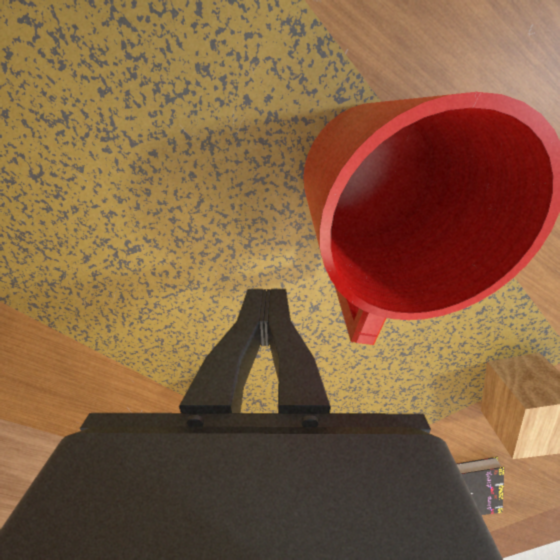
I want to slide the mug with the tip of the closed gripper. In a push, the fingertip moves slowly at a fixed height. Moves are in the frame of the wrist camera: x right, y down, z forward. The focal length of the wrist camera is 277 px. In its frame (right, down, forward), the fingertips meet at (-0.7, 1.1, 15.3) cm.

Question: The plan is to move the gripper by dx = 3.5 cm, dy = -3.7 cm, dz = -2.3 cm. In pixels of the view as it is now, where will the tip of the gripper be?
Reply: (339, 226)

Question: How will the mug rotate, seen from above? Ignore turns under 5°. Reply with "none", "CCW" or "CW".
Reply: CW
